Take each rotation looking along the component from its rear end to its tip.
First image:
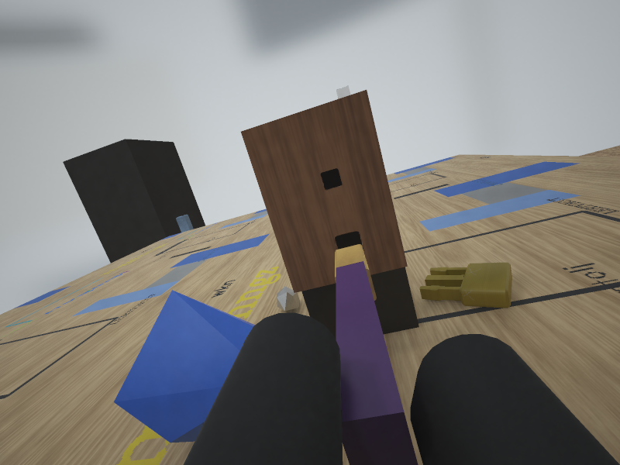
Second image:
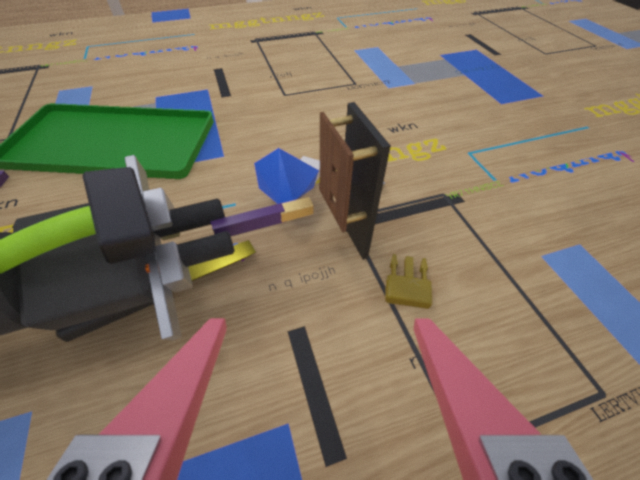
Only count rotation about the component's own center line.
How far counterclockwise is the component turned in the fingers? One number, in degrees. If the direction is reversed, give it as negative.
21
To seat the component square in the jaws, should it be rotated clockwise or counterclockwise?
clockwise
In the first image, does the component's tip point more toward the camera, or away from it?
away
